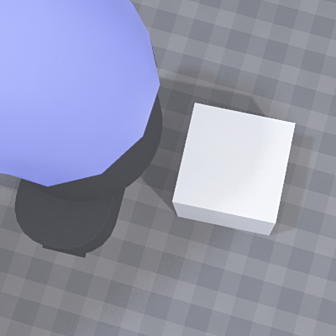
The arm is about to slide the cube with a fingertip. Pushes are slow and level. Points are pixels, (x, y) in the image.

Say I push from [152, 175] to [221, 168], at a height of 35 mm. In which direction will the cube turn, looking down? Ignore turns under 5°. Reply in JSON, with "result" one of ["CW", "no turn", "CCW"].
{"result": "no turn"}
